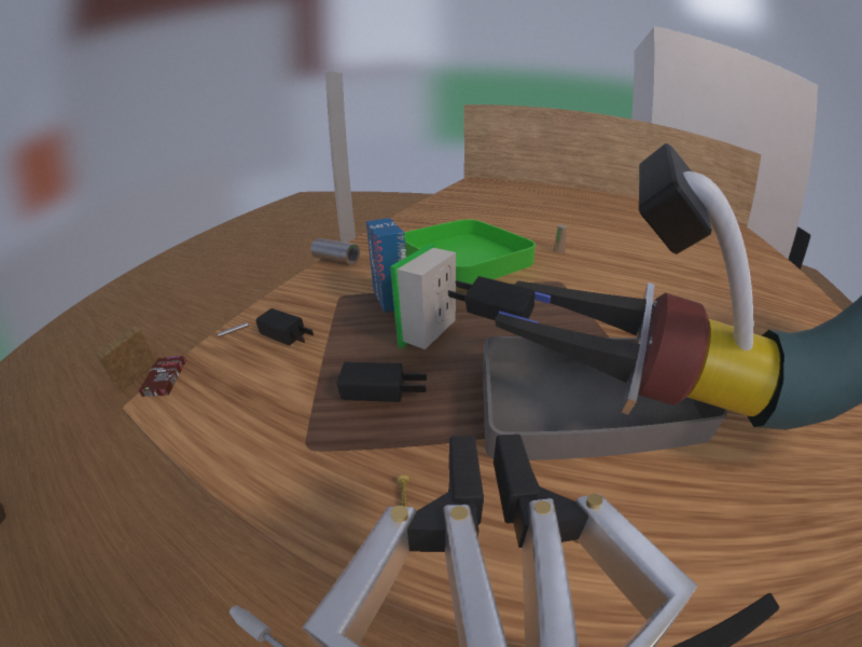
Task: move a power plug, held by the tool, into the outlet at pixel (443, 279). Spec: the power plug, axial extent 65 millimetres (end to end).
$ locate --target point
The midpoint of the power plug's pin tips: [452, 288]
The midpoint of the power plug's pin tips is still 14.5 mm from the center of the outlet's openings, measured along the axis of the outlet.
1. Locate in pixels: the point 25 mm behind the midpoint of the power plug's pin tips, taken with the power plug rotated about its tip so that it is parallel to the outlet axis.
[480, 295]

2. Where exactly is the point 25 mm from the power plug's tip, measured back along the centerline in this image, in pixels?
[480, 295]

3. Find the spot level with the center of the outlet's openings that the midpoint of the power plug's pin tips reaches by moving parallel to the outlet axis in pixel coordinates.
[436, 284]

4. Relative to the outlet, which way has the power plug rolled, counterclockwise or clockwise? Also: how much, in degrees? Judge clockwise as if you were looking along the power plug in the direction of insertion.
Unclear from this view: somewhere between 3 deg clockwise and 26 deg counterclockwise. I'd look again from closer, or from another side.

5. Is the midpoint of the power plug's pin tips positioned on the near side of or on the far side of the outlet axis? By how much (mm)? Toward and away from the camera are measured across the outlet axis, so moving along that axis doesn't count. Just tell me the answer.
9 mm to the near side

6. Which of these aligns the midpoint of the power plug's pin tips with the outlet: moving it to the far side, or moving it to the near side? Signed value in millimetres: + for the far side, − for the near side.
9

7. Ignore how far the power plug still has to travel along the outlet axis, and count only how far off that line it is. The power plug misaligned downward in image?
Yes

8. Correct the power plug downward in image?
No

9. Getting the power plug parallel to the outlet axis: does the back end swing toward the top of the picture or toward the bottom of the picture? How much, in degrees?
0 deg

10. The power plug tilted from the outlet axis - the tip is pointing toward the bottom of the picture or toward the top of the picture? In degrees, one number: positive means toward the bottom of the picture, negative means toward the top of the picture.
0

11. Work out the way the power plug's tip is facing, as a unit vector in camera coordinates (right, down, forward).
[-0.85, -0.26, 0.45]

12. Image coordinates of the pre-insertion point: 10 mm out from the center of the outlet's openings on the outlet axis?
[453, 282]
